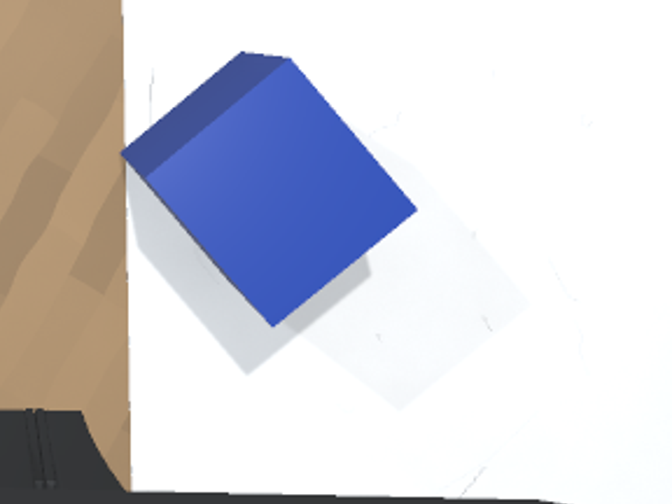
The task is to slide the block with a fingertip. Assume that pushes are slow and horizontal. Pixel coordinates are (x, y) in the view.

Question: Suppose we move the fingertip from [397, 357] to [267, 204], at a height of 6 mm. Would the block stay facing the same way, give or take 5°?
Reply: Yes.
